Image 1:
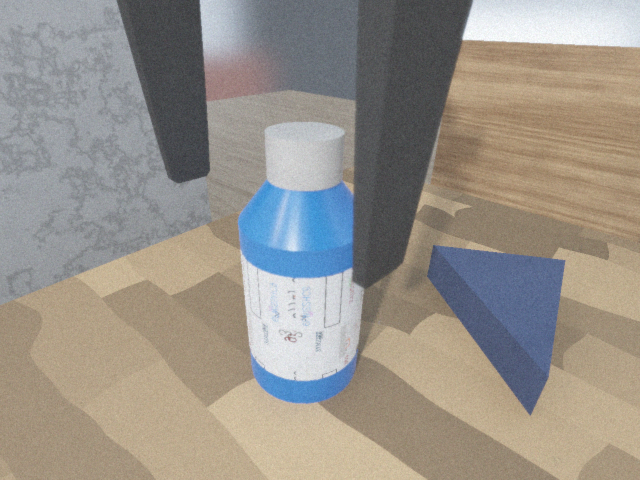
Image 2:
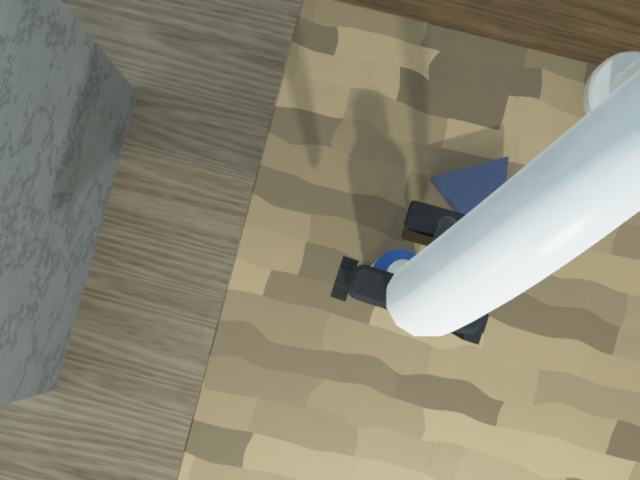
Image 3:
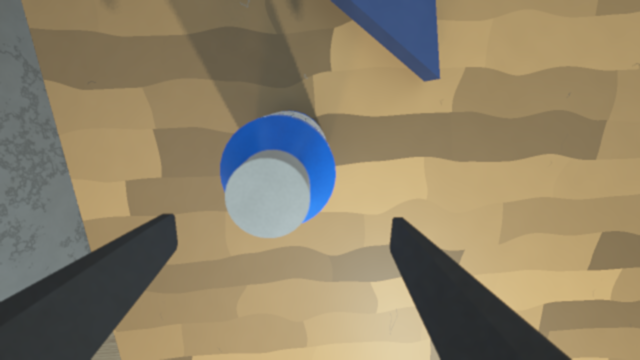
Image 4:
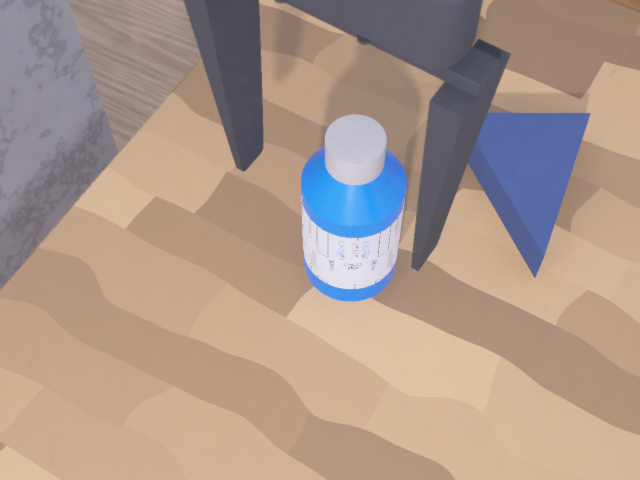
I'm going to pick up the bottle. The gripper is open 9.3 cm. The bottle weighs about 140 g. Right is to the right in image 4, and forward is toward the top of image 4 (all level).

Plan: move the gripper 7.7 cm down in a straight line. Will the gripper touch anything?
No.
